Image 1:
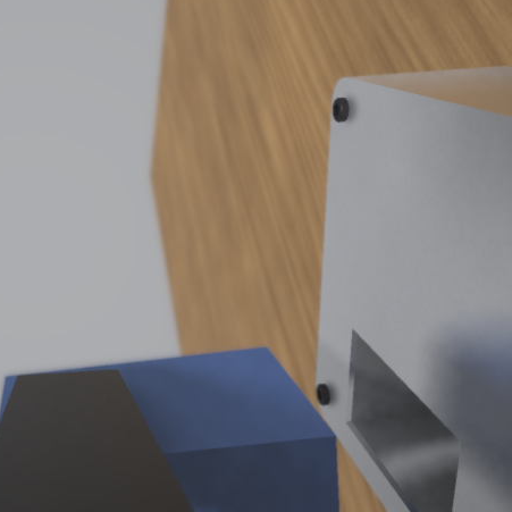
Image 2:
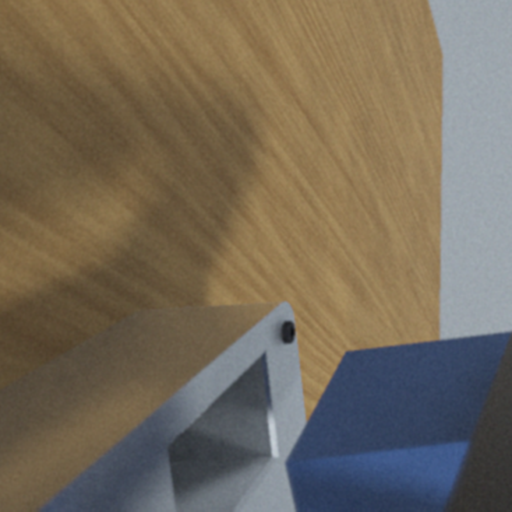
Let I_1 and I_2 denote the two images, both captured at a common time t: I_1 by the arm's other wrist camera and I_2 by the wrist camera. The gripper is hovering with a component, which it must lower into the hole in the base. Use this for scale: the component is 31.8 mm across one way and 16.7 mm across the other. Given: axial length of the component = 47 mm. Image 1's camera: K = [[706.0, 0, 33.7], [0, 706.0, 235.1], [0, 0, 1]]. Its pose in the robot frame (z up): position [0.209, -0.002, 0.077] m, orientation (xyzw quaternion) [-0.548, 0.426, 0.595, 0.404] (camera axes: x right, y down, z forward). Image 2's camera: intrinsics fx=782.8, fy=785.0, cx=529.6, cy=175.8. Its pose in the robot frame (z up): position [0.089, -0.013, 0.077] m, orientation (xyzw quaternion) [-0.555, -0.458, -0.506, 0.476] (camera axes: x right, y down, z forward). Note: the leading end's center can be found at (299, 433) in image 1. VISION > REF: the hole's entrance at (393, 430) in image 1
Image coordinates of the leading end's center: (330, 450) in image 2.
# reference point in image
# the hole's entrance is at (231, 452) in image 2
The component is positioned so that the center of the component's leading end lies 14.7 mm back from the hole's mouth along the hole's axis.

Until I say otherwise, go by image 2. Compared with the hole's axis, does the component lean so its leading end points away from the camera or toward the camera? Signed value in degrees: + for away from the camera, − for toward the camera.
1.4

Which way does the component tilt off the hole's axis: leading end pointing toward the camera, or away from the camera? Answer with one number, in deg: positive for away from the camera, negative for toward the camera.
1.4
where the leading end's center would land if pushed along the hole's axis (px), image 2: (231, 456)
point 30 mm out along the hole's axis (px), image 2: (433, 442)
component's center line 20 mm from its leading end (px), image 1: (172, 446)

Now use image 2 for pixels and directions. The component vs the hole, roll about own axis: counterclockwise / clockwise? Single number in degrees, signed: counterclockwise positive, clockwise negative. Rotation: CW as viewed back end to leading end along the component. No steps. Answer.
5.3

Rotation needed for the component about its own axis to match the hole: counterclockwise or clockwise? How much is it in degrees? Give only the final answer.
clockwise, 5.3°
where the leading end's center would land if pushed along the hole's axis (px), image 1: (394, 428)
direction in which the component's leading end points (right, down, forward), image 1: [0.99, -0.12, -0.06]
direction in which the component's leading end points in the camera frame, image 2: [-0.99, 0.13, 0.04]
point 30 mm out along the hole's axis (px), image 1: (202, 440)

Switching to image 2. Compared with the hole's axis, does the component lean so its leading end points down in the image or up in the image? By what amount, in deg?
down, 3.3°

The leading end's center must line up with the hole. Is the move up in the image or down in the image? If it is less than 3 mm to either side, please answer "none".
none

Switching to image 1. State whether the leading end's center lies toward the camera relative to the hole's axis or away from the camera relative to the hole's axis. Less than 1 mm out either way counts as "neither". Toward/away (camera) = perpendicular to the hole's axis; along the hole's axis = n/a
neither

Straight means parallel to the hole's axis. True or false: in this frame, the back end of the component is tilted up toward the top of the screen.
False

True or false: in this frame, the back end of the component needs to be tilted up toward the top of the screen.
True
